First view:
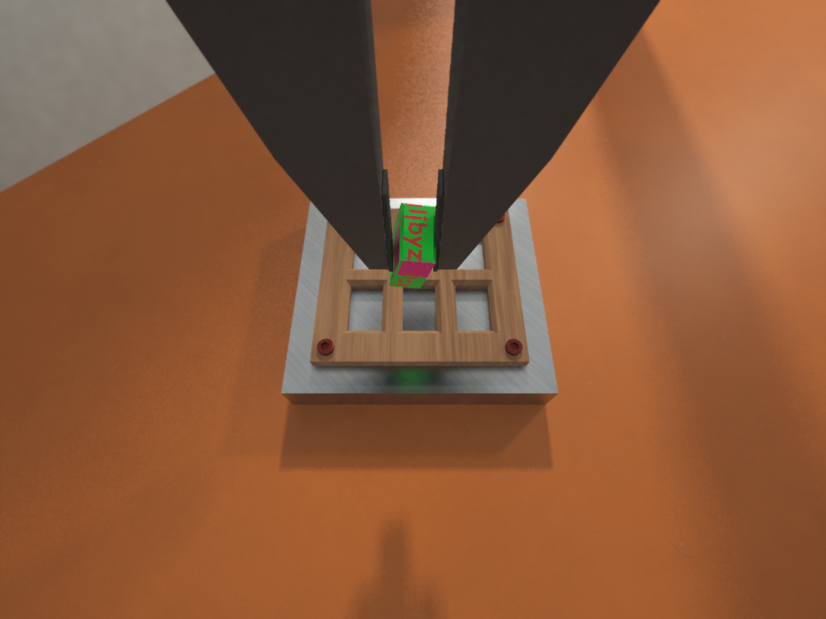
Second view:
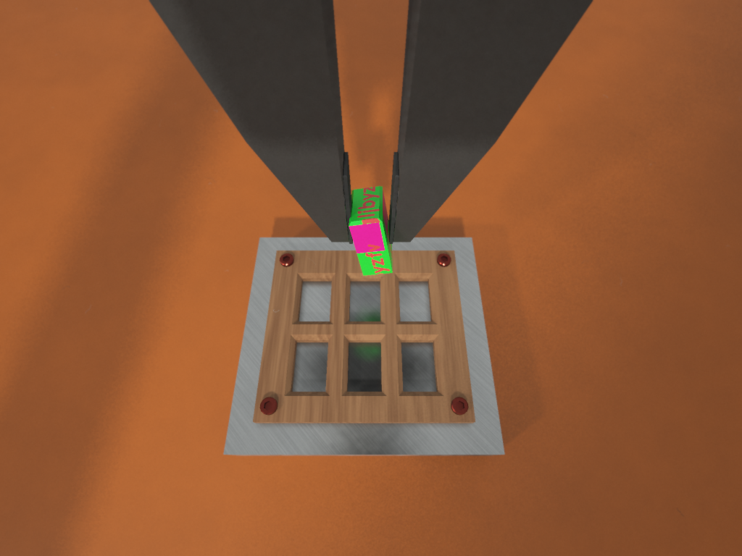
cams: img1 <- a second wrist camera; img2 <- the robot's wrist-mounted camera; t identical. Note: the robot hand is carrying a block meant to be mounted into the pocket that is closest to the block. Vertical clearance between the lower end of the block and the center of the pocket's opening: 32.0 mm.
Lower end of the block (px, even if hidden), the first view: (404, 263)
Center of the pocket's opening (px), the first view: (419, 305)
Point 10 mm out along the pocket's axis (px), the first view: (419, 293)
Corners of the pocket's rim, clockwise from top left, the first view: (402, 283), (435, 283), (436, 328), (402, 328)
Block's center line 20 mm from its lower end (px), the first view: (415, 238)
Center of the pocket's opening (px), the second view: (365, 297)
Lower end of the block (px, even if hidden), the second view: (378, 257)
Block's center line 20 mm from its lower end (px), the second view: (368, 214)
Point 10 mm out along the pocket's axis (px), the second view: (364, 287)
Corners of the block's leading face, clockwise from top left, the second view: (367, 243), (389, 241), (390, 272), (366, 275)
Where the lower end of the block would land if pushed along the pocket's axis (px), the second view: (377, 295)
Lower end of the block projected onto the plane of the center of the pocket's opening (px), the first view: (406, 308)
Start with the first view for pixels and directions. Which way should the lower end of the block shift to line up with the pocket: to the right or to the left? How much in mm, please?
Right, 5 mm
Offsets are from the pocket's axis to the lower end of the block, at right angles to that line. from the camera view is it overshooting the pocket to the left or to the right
to the left
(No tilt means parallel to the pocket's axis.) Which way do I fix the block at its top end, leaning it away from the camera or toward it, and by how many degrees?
Away from the camera, 13°
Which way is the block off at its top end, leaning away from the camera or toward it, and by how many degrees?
Toward the camera, 13°
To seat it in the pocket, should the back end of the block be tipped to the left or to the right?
left
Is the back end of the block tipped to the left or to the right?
right
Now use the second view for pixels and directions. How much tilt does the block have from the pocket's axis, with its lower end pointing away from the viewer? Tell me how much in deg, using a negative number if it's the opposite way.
-13
